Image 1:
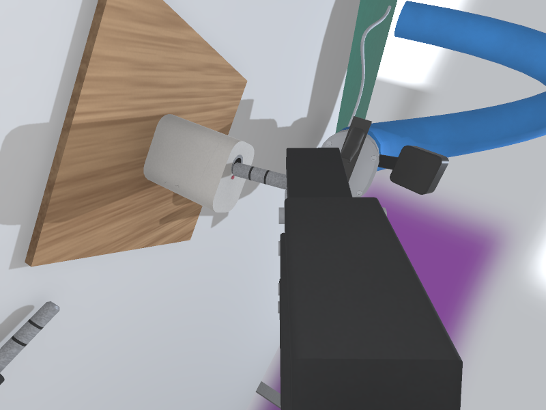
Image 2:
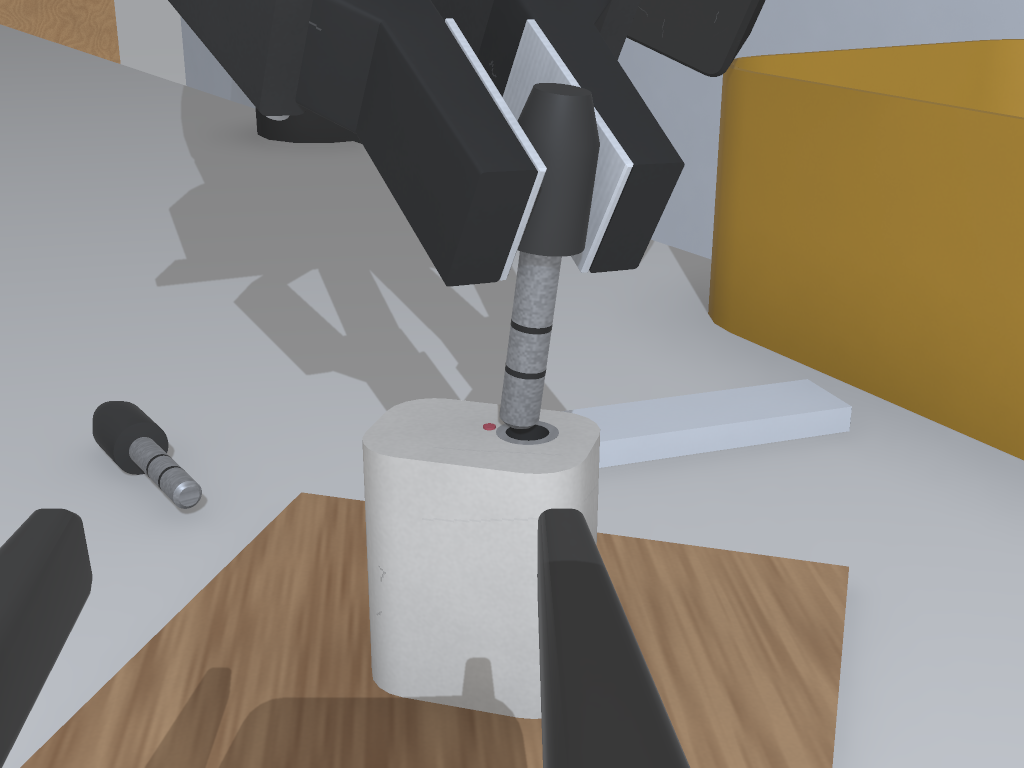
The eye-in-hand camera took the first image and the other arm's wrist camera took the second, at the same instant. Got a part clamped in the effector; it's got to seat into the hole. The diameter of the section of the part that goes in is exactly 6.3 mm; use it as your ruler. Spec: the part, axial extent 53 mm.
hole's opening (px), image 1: (237,164)
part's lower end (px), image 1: (234,168)
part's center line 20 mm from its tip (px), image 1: (273,179)
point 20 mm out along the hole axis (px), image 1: (274,179)
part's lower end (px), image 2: (518,422)
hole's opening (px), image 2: (527,432)
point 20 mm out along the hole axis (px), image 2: (528,310)
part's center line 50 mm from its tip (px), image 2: (560,108)
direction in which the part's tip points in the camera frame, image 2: [-0.12, 0.91, 0.40]
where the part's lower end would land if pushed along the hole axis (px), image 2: (518,425)
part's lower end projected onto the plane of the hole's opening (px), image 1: (233,168)
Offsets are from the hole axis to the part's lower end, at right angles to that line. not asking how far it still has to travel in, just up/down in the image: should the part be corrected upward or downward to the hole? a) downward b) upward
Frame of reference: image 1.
b
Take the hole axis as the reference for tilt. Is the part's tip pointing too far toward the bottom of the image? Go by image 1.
Yes
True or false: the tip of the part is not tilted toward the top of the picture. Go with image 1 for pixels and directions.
True
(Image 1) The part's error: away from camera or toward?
Toward the camera.
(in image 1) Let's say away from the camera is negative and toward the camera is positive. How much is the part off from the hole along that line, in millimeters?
+2.2 mm
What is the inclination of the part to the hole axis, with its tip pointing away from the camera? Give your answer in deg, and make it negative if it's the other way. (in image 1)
-1
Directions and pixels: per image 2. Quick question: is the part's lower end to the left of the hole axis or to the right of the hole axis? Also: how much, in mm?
left, 1.4 mm
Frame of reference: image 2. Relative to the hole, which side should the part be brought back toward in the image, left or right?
Right
